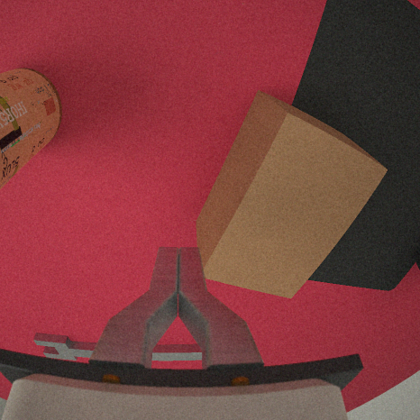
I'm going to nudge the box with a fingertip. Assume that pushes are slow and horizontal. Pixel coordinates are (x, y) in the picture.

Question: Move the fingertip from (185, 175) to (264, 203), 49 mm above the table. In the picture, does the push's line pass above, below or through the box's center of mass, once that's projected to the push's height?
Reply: Through it

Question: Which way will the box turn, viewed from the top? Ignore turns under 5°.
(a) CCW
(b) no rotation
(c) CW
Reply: b
